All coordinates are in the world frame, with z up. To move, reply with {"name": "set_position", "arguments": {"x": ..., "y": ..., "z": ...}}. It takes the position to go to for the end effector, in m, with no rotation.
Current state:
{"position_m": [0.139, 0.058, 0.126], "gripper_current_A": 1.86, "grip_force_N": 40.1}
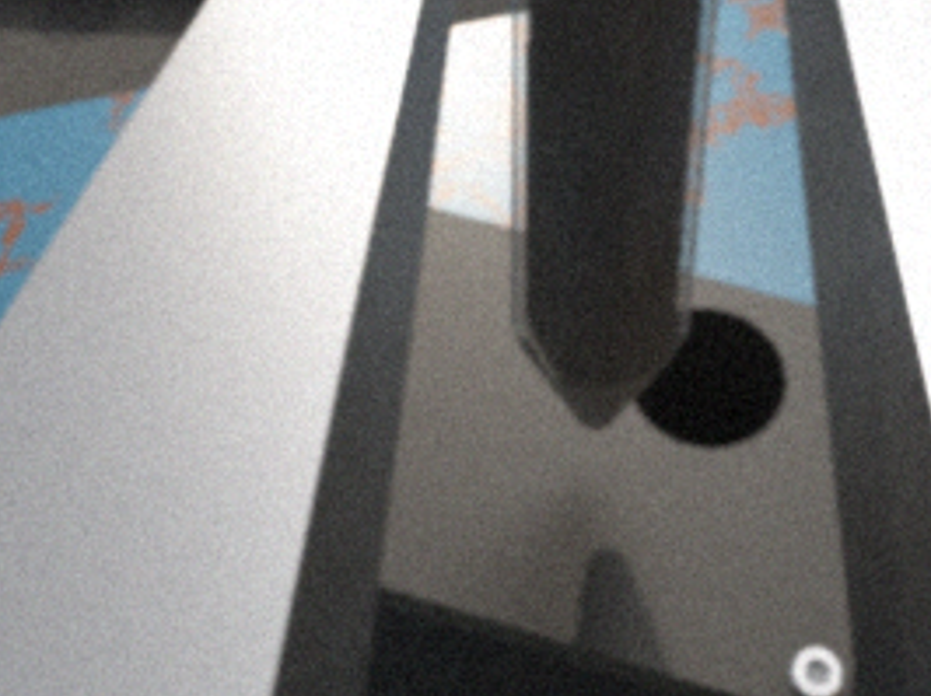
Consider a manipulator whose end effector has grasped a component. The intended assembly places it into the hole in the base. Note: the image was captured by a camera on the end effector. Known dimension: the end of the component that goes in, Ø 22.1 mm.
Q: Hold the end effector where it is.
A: {"name": "set_position", "arguments": {"x": 0.139, "y": 0.058, "z": 0.126}}
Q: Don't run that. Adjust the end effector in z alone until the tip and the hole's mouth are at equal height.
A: {"name": "set_position", "arguments": {"x": 0.139, "y": 0.058, "z": 0.117}}
